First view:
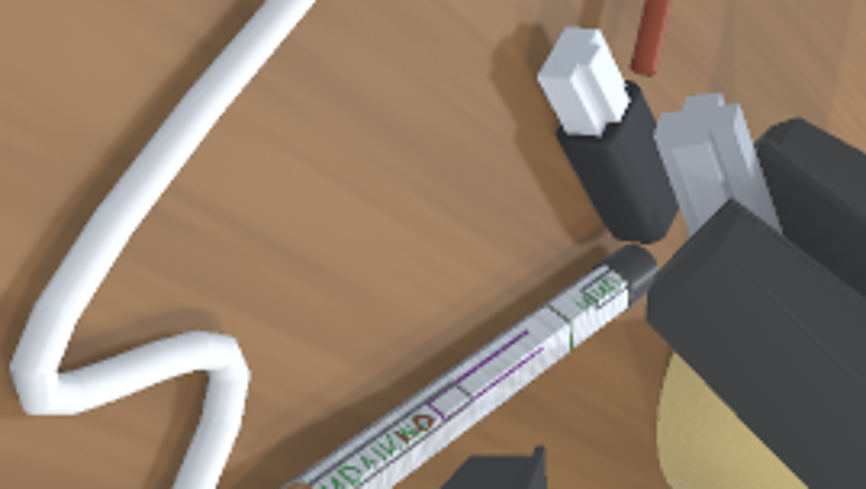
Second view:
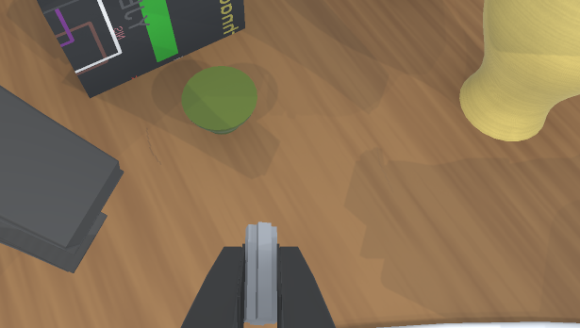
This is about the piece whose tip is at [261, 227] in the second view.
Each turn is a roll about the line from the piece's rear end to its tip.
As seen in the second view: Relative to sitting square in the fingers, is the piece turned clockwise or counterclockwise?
clockwise
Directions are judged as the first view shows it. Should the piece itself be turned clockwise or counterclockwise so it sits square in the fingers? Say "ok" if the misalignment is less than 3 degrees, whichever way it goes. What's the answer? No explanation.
clockwise
